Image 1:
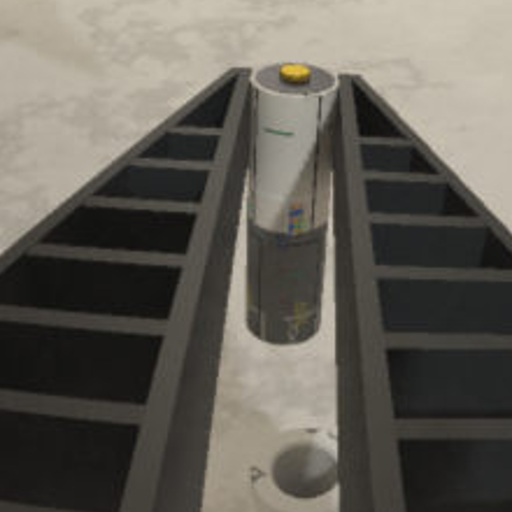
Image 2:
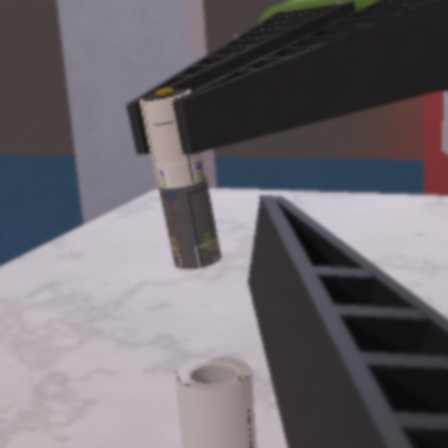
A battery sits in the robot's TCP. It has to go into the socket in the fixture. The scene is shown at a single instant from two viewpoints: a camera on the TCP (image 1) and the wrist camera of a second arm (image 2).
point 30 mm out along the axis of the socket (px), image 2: [206, 282]
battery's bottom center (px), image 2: [198, 262]
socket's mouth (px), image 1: [305, 469]
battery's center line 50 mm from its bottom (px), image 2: [164, 94]
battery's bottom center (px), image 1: [283, 322]
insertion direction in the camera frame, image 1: [-0.01, 0.87, 0.50]
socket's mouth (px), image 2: [213, 372]
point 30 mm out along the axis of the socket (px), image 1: [301, 378]
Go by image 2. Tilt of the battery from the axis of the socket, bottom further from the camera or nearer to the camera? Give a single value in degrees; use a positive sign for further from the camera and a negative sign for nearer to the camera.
0.9
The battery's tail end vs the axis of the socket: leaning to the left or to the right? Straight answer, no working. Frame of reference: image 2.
left
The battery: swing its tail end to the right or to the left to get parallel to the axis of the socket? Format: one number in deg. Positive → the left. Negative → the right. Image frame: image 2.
-6.2
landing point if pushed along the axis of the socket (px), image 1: [290, 446]
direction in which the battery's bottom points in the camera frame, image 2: [0.20, 0.93, 0.29]
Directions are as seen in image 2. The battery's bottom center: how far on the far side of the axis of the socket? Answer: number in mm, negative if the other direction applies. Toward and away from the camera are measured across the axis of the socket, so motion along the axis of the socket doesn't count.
-7.0
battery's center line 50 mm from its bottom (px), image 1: [294, 77]
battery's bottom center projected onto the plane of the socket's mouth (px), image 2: [208, 382]
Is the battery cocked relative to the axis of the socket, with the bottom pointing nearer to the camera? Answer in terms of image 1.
yes
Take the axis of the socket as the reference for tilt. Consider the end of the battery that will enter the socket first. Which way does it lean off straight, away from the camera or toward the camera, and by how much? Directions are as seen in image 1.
Toward the camera, 4.5°
